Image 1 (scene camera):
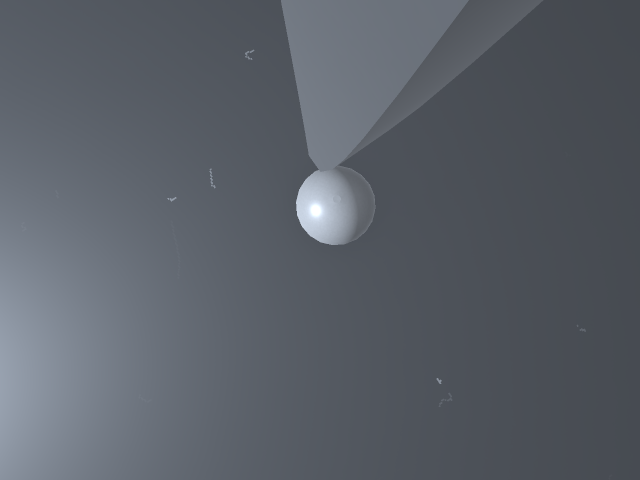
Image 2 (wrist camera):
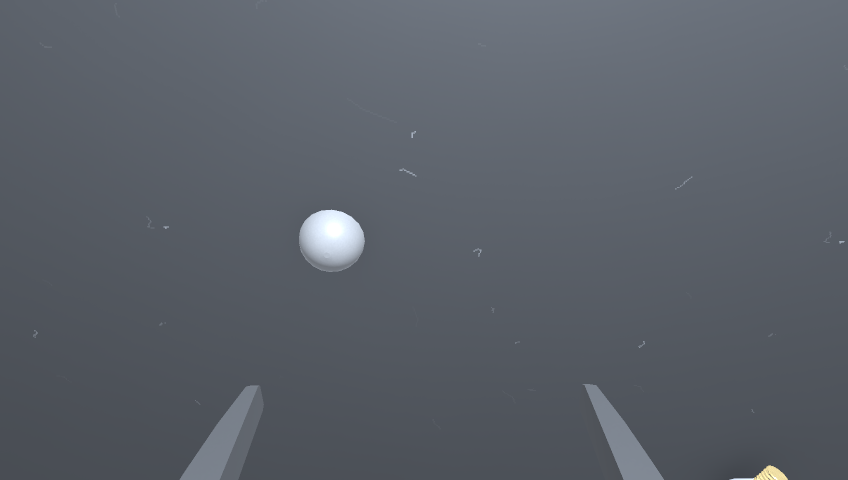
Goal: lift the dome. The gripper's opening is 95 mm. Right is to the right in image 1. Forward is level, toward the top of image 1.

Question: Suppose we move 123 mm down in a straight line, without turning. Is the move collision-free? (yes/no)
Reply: no
